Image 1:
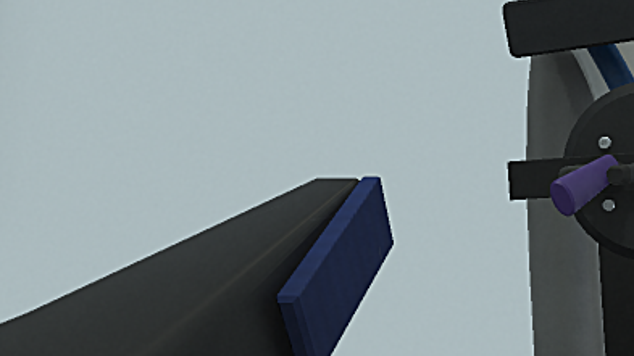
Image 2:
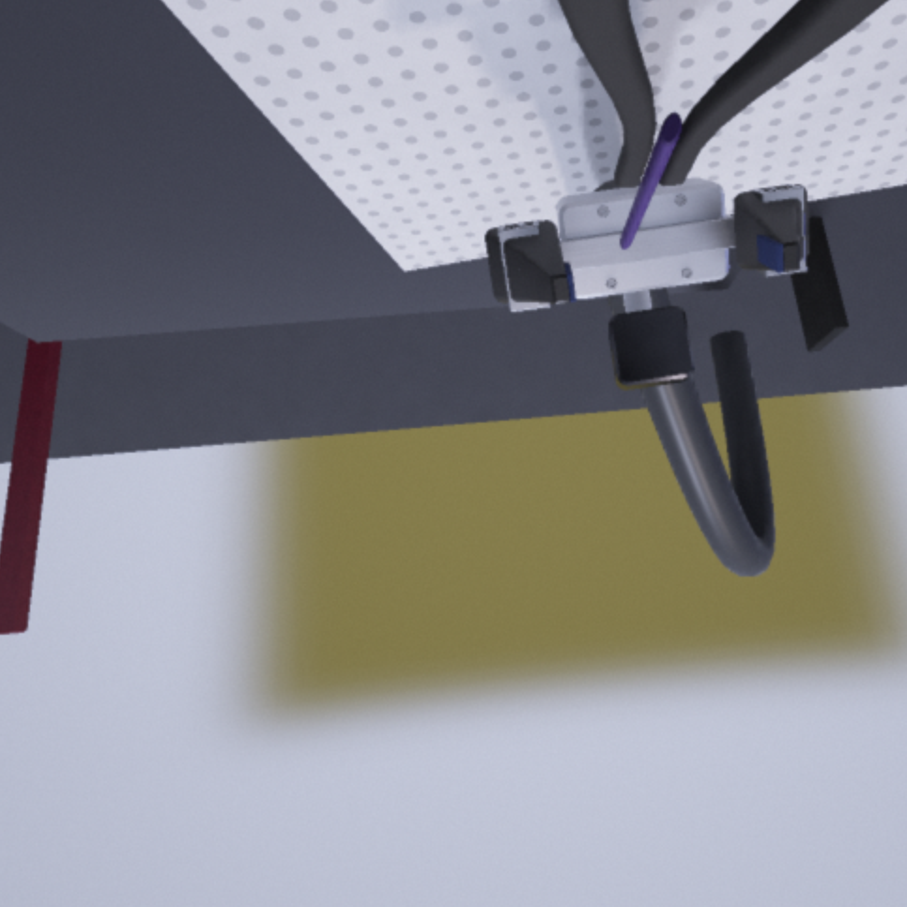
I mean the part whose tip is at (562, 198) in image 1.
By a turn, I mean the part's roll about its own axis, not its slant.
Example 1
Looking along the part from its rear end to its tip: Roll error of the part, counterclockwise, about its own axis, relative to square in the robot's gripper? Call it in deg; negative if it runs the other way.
-20.5
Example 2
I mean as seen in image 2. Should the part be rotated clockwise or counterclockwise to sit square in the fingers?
Counterclockwise
